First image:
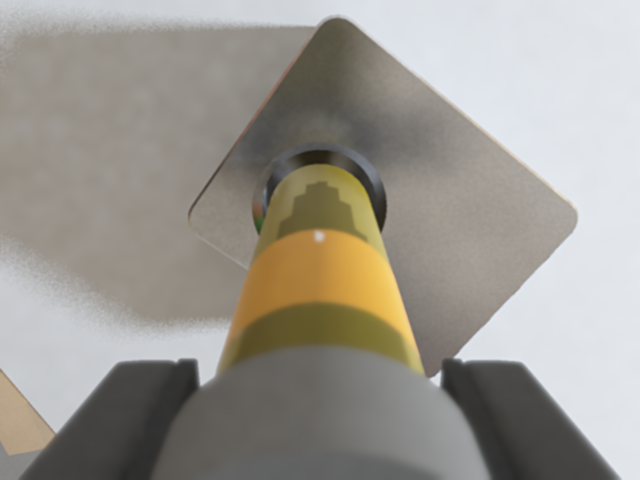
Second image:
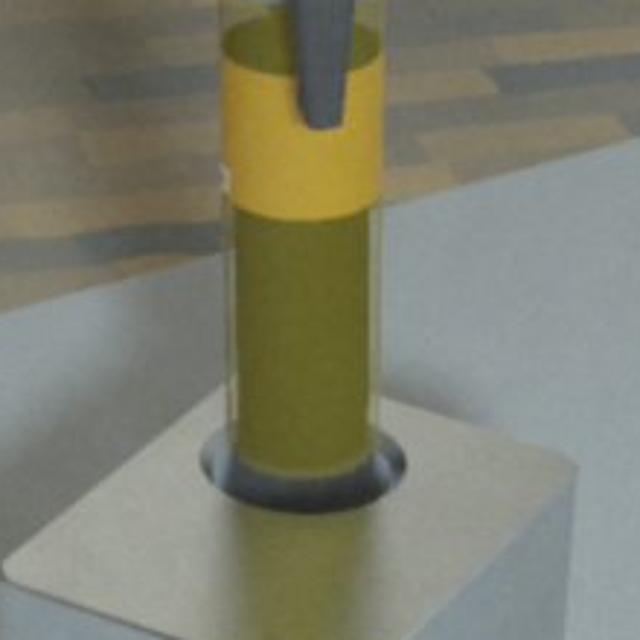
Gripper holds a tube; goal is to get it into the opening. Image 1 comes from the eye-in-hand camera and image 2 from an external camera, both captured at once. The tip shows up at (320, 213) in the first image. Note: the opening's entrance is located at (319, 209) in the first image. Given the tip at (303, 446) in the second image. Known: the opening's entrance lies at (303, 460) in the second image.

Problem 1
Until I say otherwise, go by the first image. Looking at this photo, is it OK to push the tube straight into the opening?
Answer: Yes. It's lined up and straight, so push it straight in.
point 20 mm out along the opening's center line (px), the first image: (322, 240)
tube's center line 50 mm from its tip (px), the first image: (320, 341)
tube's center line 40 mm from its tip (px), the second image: (302, 186)
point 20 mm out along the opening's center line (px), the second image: (307, 335)
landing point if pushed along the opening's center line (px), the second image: (302, 460)
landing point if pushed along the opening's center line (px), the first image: (319, 210)
